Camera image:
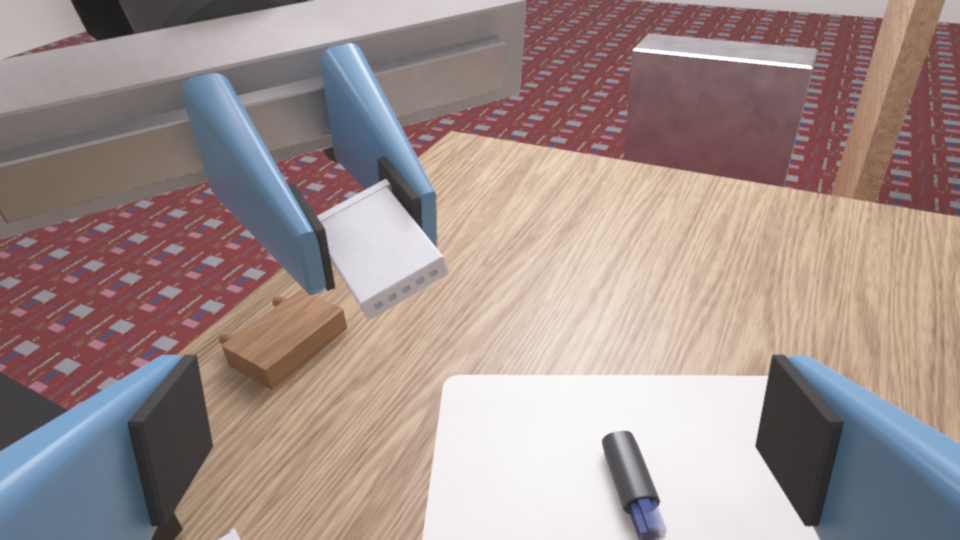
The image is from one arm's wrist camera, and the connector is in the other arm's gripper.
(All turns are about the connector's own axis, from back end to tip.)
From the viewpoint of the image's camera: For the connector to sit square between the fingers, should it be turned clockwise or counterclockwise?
clockwise
